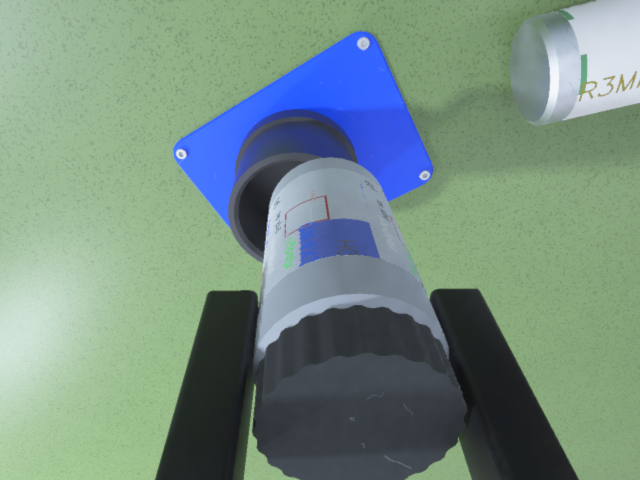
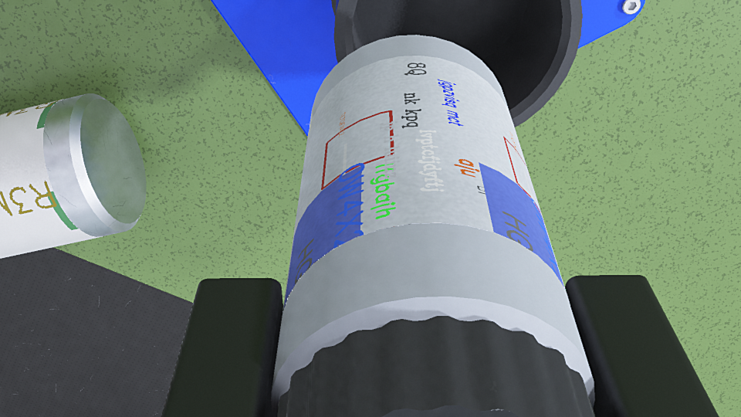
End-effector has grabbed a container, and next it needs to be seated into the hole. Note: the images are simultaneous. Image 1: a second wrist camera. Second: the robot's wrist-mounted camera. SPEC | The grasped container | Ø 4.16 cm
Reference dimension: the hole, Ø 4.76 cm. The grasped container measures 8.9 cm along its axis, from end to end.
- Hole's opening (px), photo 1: (296, 217)
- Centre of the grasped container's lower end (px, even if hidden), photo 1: (327, 210)
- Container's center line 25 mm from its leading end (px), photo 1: (332, 247)
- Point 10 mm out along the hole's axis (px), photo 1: (295, 230)
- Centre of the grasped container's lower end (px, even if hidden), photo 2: (408, 122)
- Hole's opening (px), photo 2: (457, 37)
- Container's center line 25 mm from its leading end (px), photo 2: (413, 190)
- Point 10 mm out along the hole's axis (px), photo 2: (463, 54)
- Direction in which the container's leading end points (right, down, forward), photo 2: [0.00, -0.59, 0.80]
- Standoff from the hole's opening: 17.2 mm
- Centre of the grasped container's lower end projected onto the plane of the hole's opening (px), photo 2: (404, 88)
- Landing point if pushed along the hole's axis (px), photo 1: (325, 189)
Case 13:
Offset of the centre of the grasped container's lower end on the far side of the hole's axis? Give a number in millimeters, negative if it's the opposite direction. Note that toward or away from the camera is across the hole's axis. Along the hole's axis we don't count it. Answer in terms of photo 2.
9.3
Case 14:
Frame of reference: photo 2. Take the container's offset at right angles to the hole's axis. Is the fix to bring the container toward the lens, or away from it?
Toward the lens, 9.3 mm.
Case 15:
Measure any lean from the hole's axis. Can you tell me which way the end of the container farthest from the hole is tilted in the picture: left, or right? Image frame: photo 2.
Left
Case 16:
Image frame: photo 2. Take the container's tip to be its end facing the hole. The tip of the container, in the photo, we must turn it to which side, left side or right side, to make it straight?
left
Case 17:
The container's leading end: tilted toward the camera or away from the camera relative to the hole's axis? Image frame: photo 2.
Toward
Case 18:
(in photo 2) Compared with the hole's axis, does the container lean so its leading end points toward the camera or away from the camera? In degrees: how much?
2.1 deg toward
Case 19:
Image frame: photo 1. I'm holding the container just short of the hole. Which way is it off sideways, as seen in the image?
Right.
